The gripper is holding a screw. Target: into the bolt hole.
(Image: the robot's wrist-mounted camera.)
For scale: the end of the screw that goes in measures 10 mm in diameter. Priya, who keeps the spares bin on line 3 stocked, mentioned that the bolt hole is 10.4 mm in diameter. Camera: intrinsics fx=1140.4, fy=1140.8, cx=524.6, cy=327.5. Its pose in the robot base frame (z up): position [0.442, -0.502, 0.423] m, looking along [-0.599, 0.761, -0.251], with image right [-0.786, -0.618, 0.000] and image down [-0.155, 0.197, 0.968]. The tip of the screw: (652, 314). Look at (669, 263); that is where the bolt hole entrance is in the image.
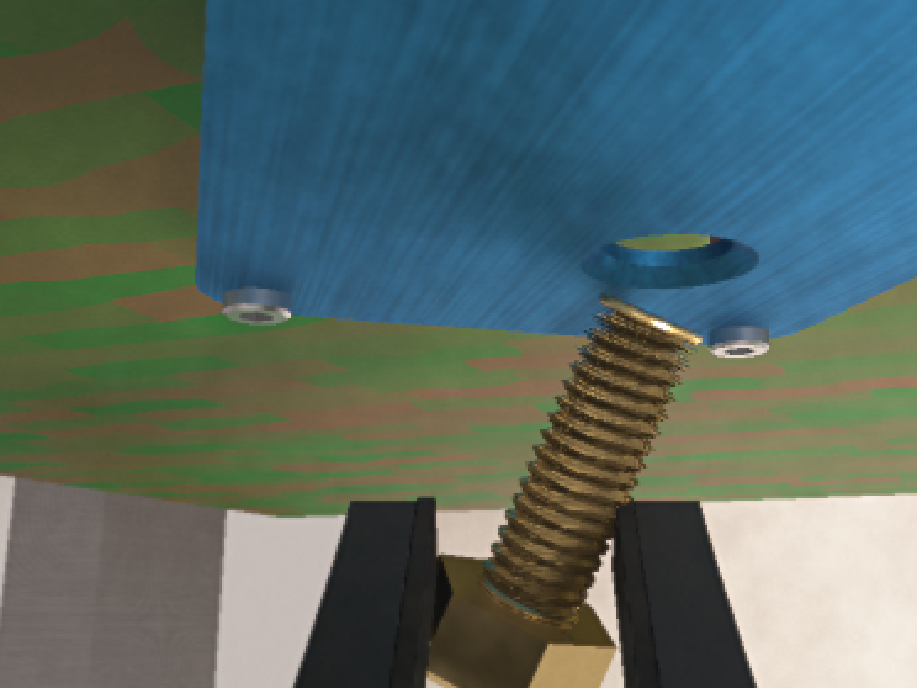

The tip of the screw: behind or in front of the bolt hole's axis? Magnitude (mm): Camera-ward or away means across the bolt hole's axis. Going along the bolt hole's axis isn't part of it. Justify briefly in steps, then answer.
Tip at (652, 314), bolt hole at (669, 263)
Gap along the axis ≈ 2.4 mm
Pushed straight in, it lands at (651, 287)
Its miss has a component of 23.5 px away from the viewer
Scale that way ≈ 3.47 px/mm
Offset = 23.5 / 3.47 = 6.8 mm
Answer: 6.8 mm behind
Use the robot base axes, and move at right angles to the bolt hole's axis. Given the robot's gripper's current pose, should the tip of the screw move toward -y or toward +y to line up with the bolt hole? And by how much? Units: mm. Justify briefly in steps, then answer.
Move to the right ≈ 1.6 mm, along [-0.70, -0.71, 0.00]
Move away from the viewer ≈ -6.8 mm, along [-0.71, 0.70, 0.00]
y: 1.6 × -0.71 + -6.8 × 0.7 = -5.9 mm
Answer: 5.9 mm -y
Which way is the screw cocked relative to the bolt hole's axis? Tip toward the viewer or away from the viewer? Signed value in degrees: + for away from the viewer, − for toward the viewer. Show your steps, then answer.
If it were straight, the screw would be seen about 75° from end-on
It's seen about 92° from end-on
Its rear end leans 92 - 75 = 17° away from the viewer, so its tip points toward the viewer
Answer: -17
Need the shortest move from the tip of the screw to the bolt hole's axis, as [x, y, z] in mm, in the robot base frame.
[3.7, -5.9, 0.0]
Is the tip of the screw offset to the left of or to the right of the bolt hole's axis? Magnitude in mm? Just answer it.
1.6 mm left
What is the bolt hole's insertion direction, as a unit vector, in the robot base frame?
[0.00, 0.00, -1.00]
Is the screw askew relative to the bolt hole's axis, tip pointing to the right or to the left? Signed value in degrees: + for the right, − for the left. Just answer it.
25
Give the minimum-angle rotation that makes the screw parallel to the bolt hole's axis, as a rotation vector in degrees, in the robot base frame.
[29, -7, 0]
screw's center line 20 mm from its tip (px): (560, 522)
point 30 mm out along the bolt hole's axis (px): (681, 645)
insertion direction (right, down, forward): [0.00, -0.97, 0.25]
